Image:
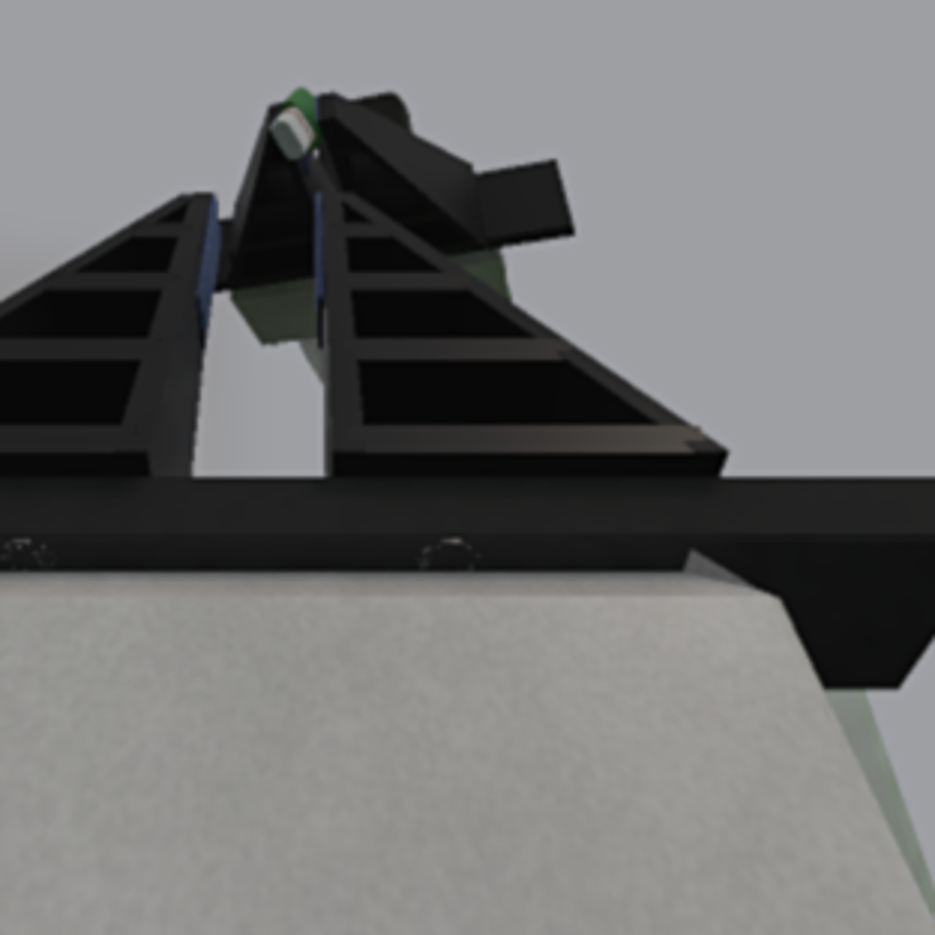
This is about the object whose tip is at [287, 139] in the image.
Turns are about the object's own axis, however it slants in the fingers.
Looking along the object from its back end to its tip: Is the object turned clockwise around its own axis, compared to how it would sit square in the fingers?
Yes
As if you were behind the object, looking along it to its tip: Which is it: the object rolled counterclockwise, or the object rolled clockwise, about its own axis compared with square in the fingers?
Clockwise
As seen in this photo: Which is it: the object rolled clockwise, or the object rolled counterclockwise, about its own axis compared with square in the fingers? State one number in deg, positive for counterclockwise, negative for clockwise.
+19
